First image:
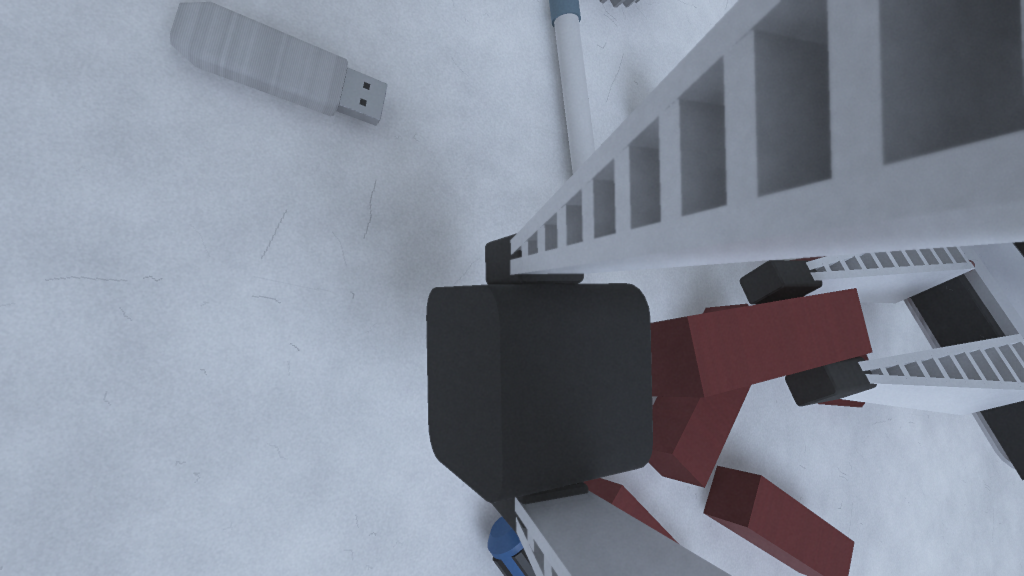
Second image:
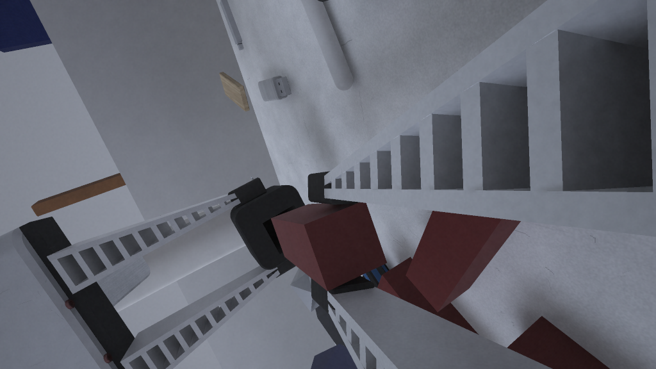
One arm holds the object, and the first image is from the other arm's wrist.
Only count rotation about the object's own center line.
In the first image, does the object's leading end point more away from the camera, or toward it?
Toward
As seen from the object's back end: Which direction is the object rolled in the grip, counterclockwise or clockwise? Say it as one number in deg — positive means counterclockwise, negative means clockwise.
17.3
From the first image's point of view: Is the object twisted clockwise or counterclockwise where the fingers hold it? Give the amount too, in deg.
17.3° clockwise
